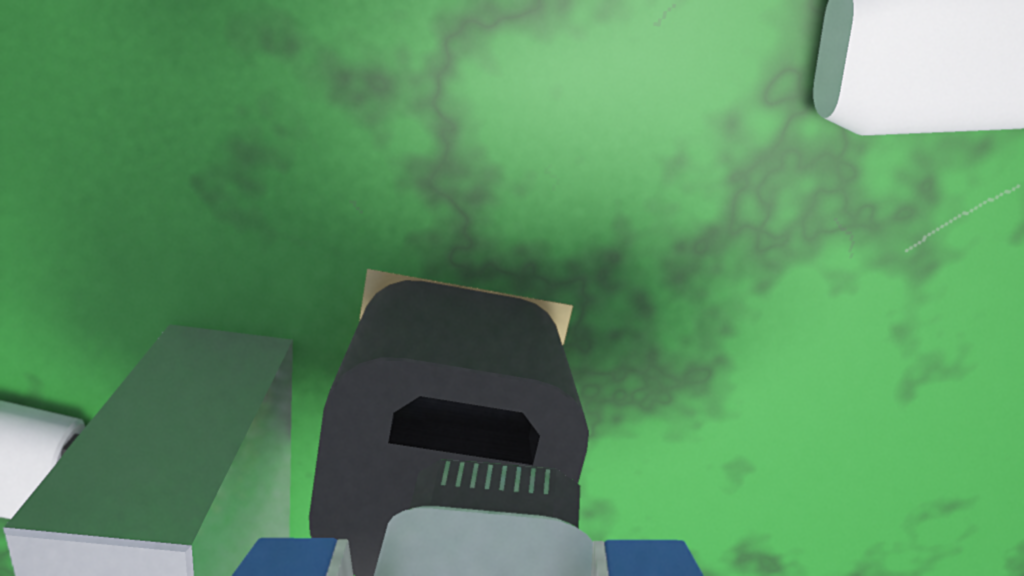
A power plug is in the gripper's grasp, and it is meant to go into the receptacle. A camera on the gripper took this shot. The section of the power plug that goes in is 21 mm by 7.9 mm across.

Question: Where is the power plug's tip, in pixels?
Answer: (499, 480)

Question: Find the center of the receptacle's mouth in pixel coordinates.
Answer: (466, 429)

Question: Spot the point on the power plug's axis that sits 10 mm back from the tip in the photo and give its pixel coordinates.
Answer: (488, 552)

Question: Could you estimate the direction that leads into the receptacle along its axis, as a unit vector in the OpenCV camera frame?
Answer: [-0.05, -0.31, 0.95]

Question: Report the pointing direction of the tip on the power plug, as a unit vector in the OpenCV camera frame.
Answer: [0.11, -0.64, 0.76]

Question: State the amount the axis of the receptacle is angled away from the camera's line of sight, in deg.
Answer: 30°

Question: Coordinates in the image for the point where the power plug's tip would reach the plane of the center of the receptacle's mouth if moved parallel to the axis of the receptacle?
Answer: (496, 436)

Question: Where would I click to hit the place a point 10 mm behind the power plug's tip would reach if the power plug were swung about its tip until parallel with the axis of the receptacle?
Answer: (502, 530)

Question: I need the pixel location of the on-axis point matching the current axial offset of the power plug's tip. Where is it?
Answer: (465, 473)

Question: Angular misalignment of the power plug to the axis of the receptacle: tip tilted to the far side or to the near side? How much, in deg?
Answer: near side, 22°

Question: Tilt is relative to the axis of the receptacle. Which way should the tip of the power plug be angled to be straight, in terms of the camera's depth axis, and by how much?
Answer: Away from the camera, 22°

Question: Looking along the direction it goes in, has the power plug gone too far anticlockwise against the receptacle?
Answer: Yes

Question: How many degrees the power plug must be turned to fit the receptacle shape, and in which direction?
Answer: 12° clockwise

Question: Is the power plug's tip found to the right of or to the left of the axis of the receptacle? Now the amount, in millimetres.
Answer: right, 4.3 mm

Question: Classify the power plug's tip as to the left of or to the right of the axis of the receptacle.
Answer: right

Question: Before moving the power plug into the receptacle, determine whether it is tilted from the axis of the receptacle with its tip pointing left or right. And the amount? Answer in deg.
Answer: right, 9°

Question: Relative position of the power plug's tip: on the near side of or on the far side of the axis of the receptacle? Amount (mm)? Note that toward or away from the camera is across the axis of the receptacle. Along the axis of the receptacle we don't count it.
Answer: far side, 1.3 mm

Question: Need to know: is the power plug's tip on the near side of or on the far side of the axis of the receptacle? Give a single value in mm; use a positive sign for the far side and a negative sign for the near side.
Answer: 1.3
